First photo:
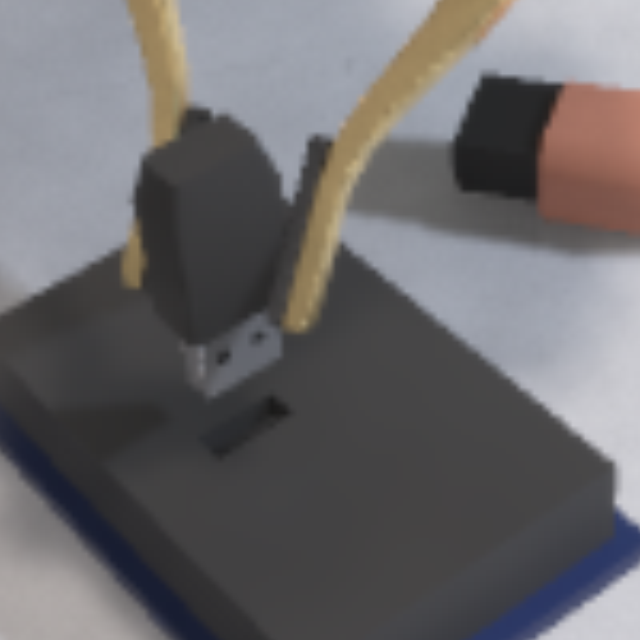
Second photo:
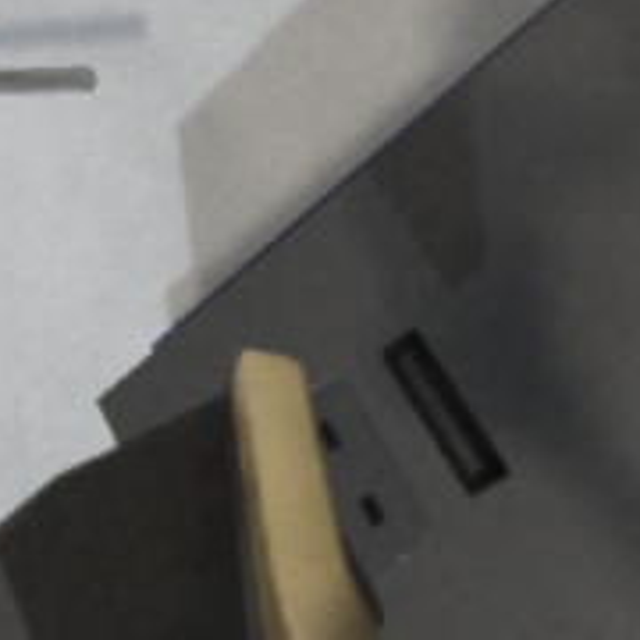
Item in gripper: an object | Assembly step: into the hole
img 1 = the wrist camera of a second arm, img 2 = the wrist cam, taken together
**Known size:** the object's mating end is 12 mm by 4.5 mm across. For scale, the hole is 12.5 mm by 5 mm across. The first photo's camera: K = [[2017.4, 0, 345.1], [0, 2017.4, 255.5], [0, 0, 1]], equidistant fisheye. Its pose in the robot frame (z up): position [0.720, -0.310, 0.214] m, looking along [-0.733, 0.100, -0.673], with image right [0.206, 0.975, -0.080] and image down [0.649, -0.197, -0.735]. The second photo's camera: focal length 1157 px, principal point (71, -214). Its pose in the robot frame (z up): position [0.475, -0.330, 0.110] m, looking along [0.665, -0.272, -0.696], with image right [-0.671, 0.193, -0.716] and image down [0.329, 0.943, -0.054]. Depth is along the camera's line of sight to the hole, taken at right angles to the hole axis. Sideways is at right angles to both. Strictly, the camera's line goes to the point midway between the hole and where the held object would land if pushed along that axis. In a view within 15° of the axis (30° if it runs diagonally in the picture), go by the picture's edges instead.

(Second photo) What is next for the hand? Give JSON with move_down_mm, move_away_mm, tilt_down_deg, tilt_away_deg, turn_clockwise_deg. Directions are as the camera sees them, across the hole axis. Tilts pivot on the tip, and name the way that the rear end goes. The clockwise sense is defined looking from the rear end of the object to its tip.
{"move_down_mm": -0.1, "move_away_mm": -0.1, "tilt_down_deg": 0, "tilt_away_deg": 0, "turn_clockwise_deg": 0}
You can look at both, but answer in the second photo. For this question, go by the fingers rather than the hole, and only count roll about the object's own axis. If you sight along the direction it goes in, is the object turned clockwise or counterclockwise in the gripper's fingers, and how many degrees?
Clockwise, 31 degrees
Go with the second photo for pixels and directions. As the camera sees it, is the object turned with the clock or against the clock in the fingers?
with
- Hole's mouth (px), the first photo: (244, 426)
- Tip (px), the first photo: (236, 369)
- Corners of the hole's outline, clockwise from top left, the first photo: (196, 438), (271, 393), (293, 413), (217, 459)
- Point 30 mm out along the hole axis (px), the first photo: (216, 260)
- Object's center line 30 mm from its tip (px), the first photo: (207, 193)
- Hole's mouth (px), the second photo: (441, 410)
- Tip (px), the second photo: (372, 458)
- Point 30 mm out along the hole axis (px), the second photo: (215, 557)
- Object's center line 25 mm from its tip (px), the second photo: (155, 599)
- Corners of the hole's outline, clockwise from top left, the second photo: (377, 352), (414, 324), (512, 474), (470, 499)
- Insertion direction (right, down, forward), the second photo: [0.72, 0.05, 0.70]
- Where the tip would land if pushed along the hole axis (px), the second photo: (442, 412)
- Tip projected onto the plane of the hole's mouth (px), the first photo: (246, 426)
